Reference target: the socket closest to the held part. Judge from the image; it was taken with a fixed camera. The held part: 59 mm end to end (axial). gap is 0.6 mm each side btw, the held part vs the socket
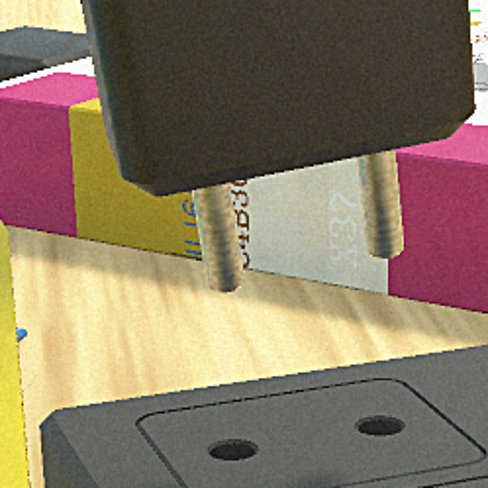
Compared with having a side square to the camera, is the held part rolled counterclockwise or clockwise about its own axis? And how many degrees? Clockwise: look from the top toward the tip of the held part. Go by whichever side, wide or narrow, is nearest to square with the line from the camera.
10 degrees counterclockwise

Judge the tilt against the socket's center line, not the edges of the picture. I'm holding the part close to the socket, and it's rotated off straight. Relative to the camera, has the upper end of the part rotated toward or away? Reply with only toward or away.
toward

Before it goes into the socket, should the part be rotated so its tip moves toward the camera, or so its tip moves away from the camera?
It should be rotated so its tip moves toward the camera.

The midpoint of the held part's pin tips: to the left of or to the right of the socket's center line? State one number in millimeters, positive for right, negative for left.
0.1

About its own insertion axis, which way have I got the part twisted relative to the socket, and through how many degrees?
Clockwise, through 9 degrees.

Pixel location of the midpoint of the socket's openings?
(307, 437)

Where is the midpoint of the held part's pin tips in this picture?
(306, 268)

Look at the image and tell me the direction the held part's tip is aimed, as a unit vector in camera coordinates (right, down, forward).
[0.11, 0.82, 0.56]

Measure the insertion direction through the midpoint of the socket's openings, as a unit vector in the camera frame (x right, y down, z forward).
[0.01, 0.91, 0.42]

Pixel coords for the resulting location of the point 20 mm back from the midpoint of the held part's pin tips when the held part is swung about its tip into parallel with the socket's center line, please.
(304, 95)

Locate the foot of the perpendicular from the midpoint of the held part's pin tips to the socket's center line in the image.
(305, 268)

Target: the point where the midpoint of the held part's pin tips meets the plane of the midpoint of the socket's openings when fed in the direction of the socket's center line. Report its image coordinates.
(308, 437)
